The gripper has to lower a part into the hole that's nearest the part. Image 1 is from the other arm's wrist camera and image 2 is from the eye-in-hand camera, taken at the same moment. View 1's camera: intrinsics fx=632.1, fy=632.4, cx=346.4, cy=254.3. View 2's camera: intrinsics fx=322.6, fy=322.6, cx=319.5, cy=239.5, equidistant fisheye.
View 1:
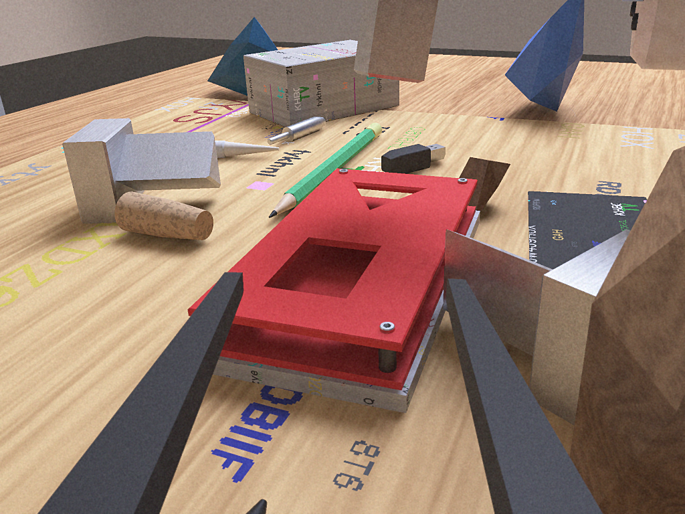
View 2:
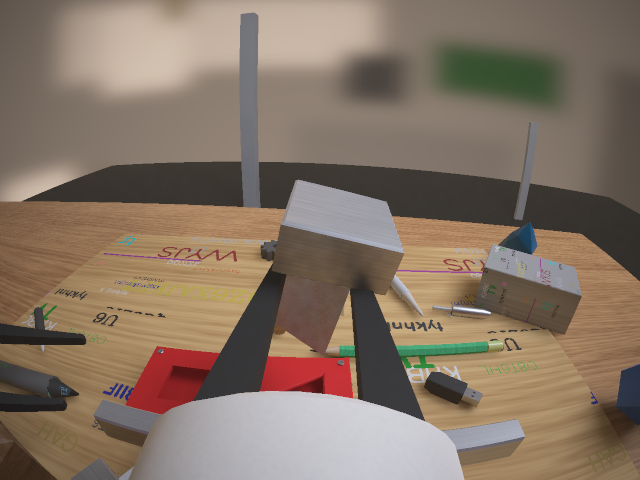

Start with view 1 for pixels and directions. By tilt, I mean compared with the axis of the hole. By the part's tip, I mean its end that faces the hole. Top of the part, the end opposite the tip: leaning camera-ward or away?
Away
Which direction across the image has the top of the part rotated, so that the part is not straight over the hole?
Right
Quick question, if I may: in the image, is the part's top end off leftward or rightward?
It is off 10° rightward.
